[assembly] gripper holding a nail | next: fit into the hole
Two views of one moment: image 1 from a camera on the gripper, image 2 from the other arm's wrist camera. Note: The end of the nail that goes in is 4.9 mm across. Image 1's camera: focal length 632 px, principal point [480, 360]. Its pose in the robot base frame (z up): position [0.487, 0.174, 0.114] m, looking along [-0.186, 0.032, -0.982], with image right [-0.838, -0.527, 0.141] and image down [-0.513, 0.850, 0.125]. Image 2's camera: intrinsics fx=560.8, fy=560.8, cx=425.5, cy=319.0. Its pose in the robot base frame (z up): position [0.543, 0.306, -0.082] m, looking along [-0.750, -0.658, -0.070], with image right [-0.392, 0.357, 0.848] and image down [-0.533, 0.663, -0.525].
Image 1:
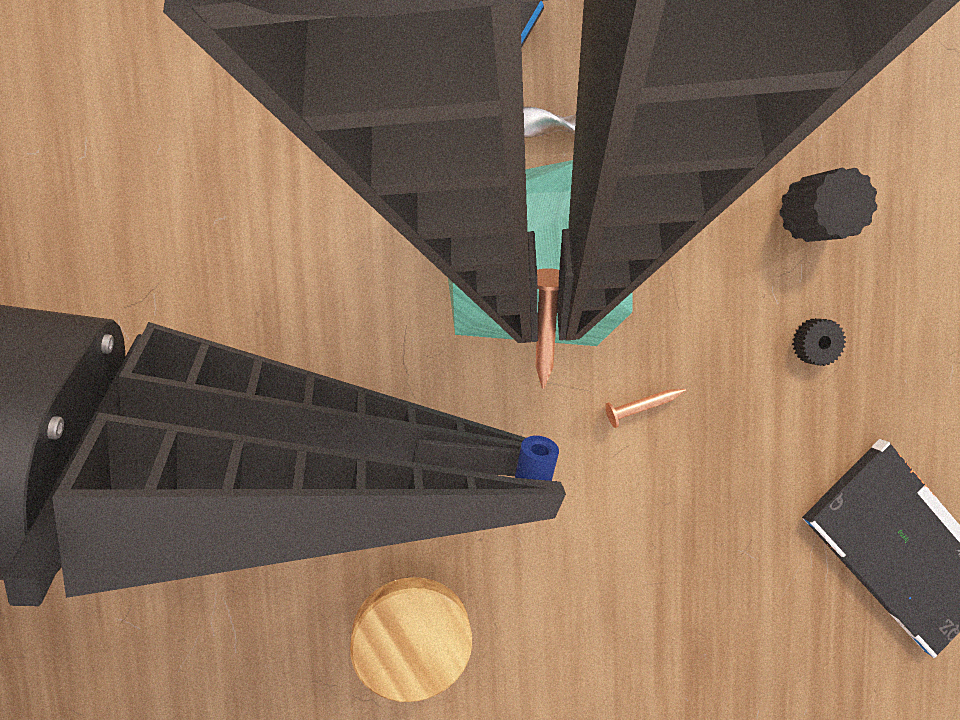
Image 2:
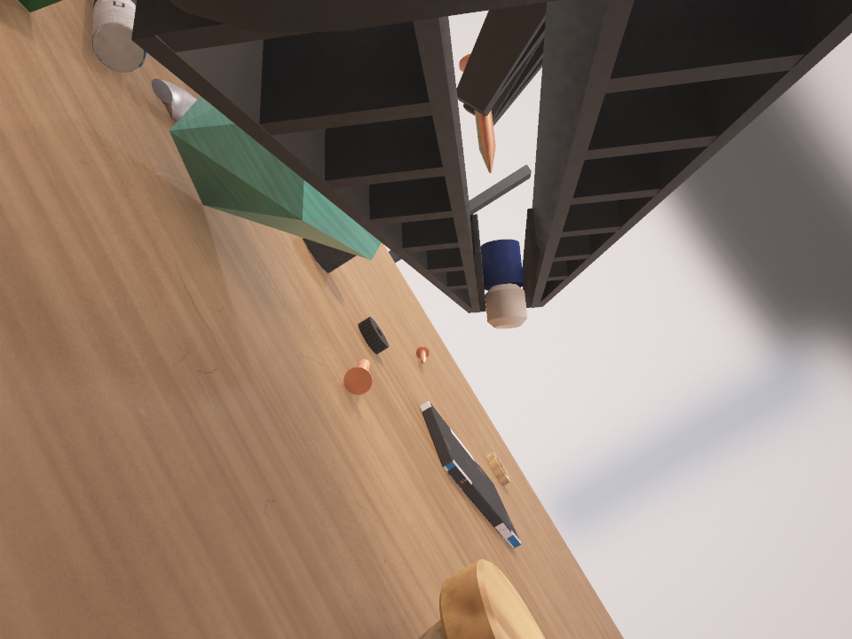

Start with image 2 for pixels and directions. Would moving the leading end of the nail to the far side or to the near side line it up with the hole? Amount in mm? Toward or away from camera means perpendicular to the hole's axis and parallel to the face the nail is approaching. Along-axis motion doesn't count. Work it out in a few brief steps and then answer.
Image 2: tip at [490, 172], hole at [499, 245]
Image 1: tip at [543, 388], hole at [540, 447]
Let g be the gap along the axis, d the offset away from image 2's camera, and s the offset to the right in image 2
s ≈ -0.7 mm
In image 2 it looks 21.2 mm out along the axis: 0.96 g - 0.29 d = 21.2
In image 1 it looks -2.9 mm across the axis (right is positive): 0.94 d + 0.34 s = -2.9
Solving: g = 21.2 mm, d = -2.8 mm
Final answer: 2.8 mm to the far side
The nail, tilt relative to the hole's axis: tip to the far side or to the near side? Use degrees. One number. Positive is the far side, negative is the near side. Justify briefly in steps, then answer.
Tip at [490, 172]
10 mm back along its center line: [486, 139]
If it were straight, that would be at [487, 141]
The difference has a component of 2.1 px to the near side
At about 1.61 px/mm, that's 2.1 / 1.61 = 1.3 mm
Its tail end leans asin(1.3 / 10) = 7° that way, so its tip points to the far side
Final answer: 7
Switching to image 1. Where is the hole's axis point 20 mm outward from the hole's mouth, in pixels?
[552, 393]
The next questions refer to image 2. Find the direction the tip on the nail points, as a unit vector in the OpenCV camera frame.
[0.11, 0.99, -0.05]
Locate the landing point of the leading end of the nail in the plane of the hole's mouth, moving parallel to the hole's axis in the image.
[497, 242]
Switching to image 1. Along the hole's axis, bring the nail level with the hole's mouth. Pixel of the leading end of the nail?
[530, 446]
